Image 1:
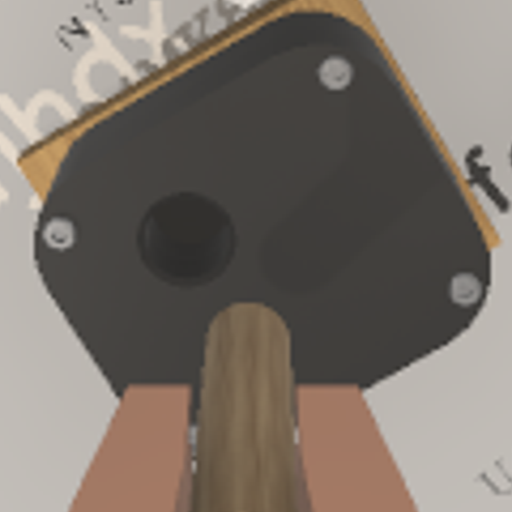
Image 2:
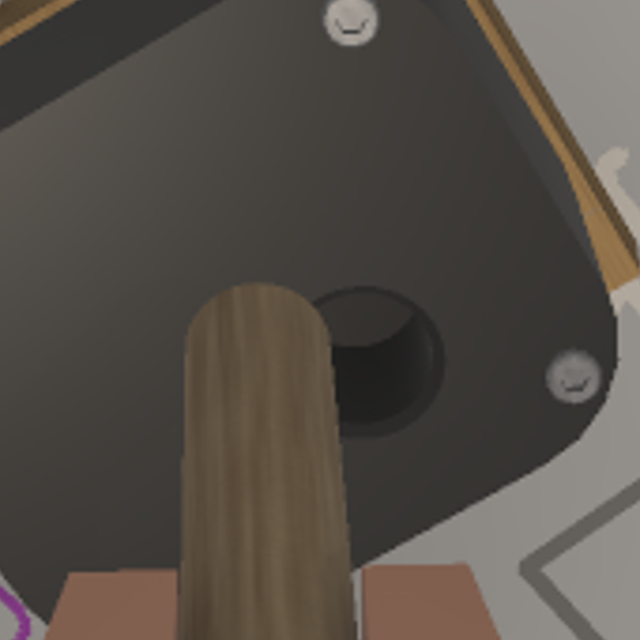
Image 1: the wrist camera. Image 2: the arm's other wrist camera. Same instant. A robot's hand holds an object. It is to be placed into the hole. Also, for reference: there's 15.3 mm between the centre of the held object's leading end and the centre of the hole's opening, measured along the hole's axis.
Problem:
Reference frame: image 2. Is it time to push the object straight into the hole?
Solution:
Not yet. Move the object 7.3 mm right and 8.1 mm away from the camera. Then push it straight in.
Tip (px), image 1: [248, 342]
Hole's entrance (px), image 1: [186, 240]
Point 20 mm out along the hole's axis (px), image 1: [180, 292]
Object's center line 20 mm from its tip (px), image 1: [246, 404]
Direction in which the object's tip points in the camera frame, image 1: [0.01, -0.19, 0.98]
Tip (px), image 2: [258, 349]
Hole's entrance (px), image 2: [362, 363]
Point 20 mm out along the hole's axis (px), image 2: [373, 481]
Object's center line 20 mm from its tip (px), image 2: [263, 487]
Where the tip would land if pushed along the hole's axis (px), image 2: [257, 267]
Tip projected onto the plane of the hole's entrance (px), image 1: [247, 299]

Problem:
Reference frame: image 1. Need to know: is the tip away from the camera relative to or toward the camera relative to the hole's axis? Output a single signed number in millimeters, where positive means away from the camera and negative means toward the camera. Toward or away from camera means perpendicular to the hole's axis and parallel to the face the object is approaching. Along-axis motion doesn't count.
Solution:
+7.4

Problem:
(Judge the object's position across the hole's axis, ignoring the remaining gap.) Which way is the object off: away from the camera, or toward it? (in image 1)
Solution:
away
